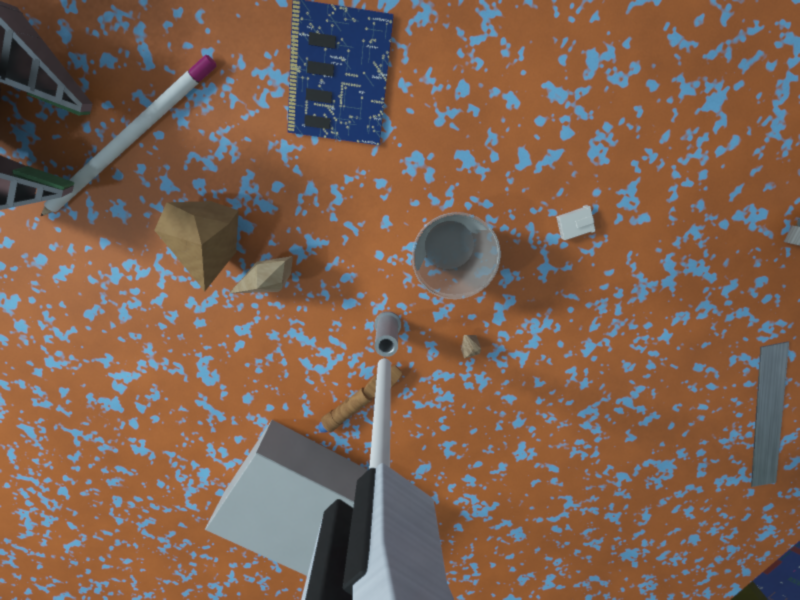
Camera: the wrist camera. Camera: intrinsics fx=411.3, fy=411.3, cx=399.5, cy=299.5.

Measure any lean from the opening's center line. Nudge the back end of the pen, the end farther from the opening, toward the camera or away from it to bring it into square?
Away from it
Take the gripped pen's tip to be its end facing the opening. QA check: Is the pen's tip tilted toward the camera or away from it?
The tip is tilted 3° away from the camera.
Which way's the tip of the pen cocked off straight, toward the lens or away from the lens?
Away
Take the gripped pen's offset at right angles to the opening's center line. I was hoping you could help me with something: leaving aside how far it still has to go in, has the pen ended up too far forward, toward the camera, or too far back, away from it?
back
